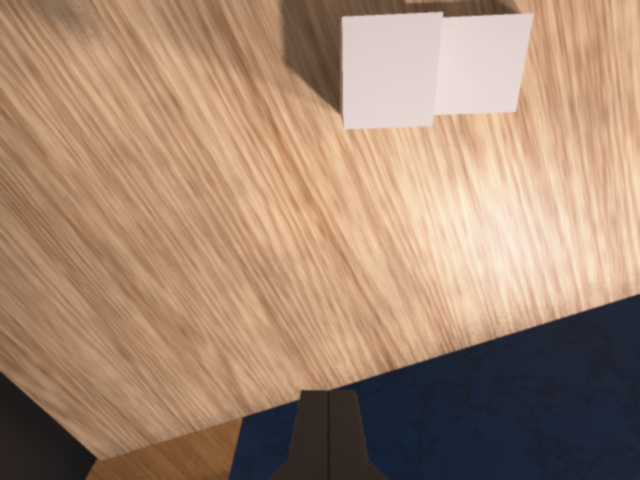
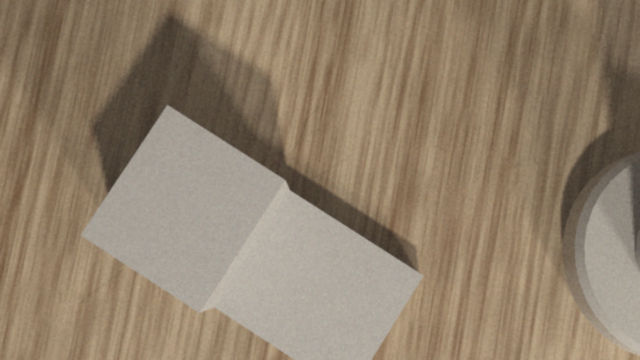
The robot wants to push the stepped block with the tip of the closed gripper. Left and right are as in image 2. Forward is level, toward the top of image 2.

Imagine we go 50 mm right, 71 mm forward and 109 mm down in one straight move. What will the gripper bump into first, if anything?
Nothing
